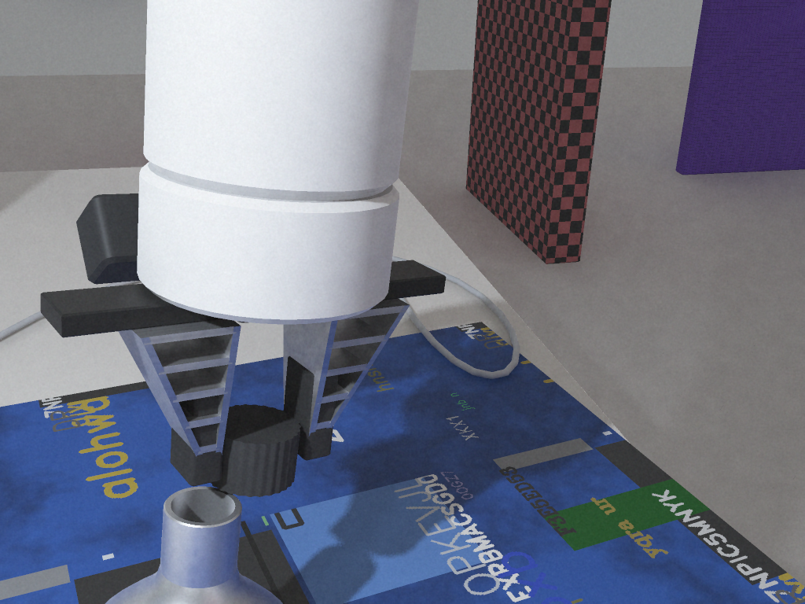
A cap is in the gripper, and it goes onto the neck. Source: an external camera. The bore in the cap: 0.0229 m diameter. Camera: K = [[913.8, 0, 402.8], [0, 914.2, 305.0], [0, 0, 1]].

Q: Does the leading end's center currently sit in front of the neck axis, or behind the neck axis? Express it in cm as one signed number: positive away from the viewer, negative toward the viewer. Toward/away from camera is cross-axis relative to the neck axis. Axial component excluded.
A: +1.4
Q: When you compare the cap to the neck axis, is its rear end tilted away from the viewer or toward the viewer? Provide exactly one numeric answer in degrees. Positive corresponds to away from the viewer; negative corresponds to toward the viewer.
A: +1
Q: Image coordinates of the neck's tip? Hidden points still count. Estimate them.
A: (203, 505)
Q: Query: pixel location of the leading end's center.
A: (249, 474)
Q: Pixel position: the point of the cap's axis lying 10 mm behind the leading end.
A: (253, 444)
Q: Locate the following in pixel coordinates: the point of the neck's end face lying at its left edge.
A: (165, 503)
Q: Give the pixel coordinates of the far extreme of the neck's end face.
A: (205, 486)
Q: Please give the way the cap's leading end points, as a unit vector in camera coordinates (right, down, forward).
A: [-0.15, 0.95, 0.29]
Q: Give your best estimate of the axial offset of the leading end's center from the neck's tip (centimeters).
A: 0.3
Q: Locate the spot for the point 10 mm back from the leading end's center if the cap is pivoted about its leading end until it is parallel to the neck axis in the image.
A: (252, 444)
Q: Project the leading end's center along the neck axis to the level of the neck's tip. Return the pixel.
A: (249, 482)
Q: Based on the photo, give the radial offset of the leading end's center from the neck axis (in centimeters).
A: 1.9
